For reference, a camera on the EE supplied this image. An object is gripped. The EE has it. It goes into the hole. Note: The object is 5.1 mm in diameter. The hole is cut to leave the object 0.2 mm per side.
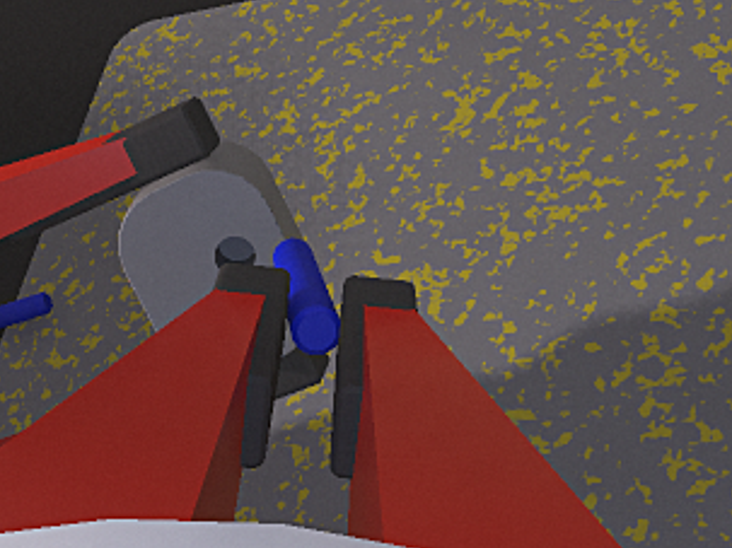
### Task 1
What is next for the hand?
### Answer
Swing the object's back end 3 degrees left and 3 degrees down in the image, pivoting on its tip. Move the object 8 mm left and 2 mm down in the image. Then guide it straight in.
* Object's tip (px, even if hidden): [292, 257]
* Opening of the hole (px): [235, 256]
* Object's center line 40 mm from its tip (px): [316, 329]
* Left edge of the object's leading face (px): [277, 257]
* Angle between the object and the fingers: 9 degrees
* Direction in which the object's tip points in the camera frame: [-0.04, -0.23, 0.97]
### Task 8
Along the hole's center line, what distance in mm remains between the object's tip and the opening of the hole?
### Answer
Can't tell exactly from nearly end-on: about 0 to 15 mm. A side view would settle it.
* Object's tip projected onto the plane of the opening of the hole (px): [292, 244]
